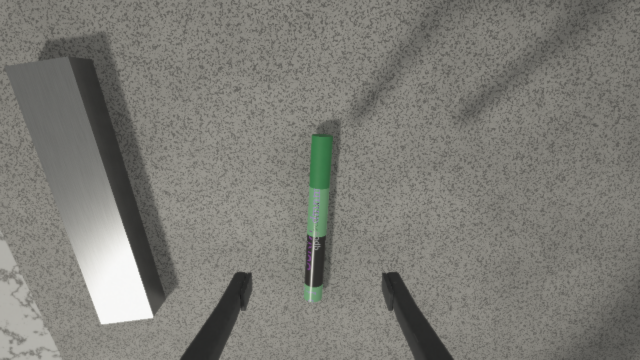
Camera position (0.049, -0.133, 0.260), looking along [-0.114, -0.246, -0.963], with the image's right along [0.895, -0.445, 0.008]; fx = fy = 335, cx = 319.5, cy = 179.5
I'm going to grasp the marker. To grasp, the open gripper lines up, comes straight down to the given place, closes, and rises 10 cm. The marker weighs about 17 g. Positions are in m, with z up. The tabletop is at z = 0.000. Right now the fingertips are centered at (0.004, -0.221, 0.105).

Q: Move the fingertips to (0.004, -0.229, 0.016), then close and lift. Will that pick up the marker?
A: No

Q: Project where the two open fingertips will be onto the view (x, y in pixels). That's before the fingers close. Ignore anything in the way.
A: (277, 225) and (363, 225)

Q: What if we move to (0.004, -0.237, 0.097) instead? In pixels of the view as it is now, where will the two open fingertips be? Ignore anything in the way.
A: (269, 295) and (390, 295)

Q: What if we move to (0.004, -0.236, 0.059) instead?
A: (276, 260) and (378, 260)

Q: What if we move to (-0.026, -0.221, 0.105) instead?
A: (202, 303) and (329, 302)

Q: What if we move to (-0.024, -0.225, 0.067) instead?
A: (227, 270) and (333, 270)

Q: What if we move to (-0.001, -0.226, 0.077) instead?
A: (257, 266) and (368, 266)

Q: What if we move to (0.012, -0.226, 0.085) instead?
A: (274, 264) and (390, 264)

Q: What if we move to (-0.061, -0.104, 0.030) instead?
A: (102, 121) and (203, 121)

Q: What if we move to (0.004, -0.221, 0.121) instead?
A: (246, 299) and (387, 298)
